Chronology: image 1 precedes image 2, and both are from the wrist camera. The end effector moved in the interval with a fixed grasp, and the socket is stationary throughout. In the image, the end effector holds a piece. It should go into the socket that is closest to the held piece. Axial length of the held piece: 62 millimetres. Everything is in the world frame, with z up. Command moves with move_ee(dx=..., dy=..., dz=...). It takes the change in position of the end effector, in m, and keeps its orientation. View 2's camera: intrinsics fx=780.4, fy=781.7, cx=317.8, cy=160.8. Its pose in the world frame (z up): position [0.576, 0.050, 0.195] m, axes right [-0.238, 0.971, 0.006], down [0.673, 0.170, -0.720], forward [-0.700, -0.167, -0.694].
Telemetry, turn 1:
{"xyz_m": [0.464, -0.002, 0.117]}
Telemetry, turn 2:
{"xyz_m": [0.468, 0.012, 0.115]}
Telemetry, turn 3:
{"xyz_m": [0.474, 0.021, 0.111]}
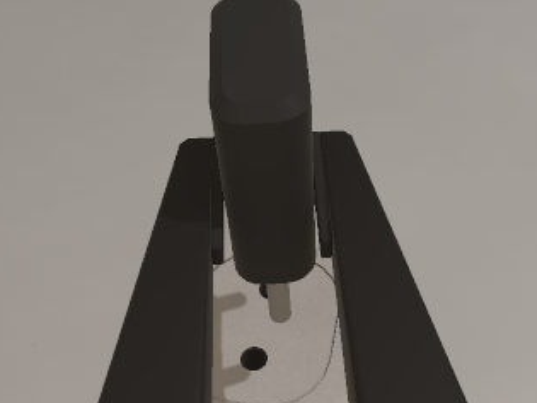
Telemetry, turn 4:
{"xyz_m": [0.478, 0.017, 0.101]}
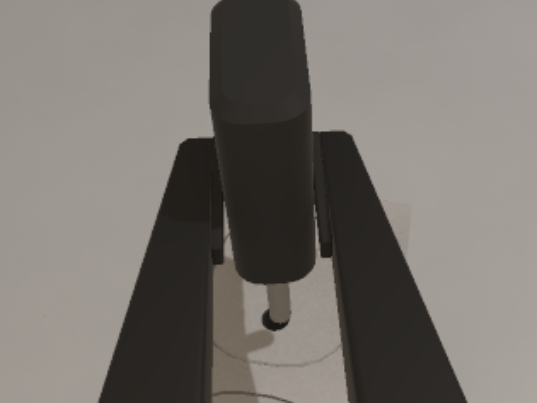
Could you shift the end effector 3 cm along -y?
move_ee(dx=0.000, dy=-0.030, dz=0.000)
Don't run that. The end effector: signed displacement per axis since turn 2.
[0.010, 0.005, -0.014]
